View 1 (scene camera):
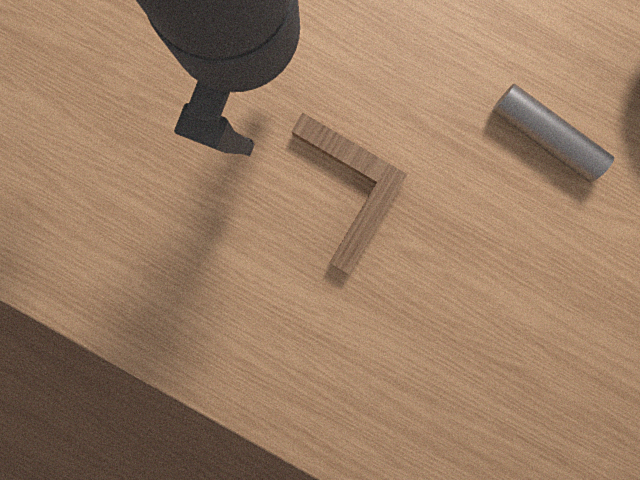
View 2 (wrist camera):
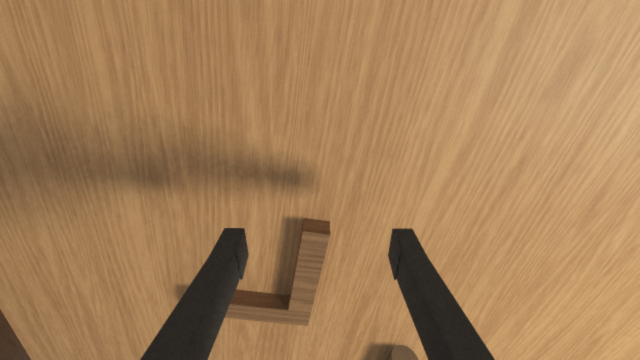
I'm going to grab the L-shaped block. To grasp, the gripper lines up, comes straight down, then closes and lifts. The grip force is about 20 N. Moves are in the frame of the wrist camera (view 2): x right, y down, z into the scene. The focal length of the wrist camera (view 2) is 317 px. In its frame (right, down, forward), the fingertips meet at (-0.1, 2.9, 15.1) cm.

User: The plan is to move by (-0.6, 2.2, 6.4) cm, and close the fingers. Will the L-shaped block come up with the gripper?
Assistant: Yes
